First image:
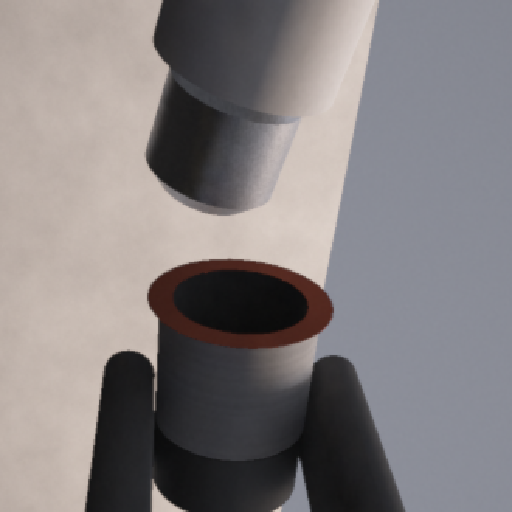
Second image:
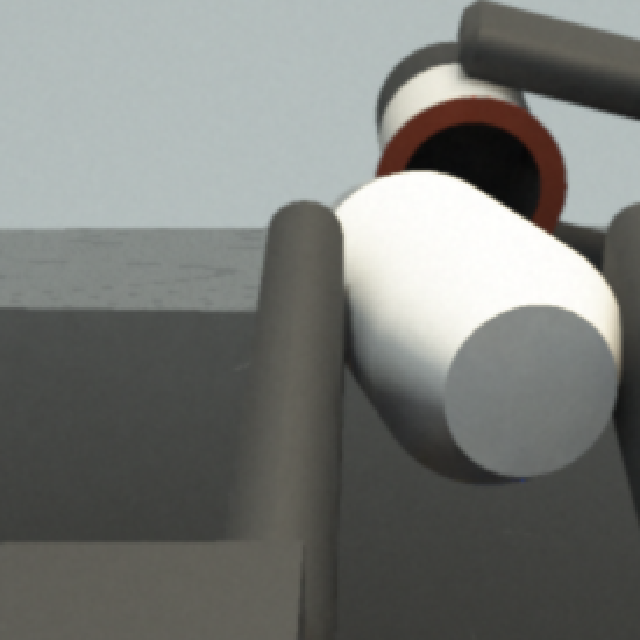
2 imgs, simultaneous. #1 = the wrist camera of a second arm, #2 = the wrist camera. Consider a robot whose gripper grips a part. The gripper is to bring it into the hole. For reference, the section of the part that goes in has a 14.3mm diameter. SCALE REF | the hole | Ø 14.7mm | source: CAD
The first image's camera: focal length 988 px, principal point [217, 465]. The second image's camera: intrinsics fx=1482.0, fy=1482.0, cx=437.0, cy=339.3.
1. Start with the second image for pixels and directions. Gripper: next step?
Tilt the part's tail end 12° left and 10° to the far side, pivoting on its tip. Move the part 9.8 mm right. Then slide it straight in.
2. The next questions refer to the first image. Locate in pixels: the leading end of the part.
[203, 189]
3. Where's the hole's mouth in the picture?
[240, 300]
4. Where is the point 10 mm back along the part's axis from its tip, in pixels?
[232, 104]
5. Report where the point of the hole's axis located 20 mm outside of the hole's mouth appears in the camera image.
[258, 113]
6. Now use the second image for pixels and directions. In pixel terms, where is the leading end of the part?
[382, 245]
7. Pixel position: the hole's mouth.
[470, 189]
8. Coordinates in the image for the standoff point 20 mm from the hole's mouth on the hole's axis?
[493, 271]
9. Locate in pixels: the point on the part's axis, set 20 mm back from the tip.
[432, 294]
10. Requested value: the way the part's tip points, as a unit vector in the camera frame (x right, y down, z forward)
[-0.25, -0.27, 0.93]
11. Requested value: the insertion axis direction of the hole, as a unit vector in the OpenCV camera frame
[-0.08, -0.46, 0.88]
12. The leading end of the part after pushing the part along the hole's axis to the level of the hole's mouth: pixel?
[378, 211]
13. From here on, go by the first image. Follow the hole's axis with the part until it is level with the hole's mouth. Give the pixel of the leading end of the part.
[198, 262]
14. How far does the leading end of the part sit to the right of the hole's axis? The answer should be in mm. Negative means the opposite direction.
-5.0
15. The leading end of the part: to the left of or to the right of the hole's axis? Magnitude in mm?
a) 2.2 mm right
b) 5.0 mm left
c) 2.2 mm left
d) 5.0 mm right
b
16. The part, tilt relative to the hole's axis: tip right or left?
left
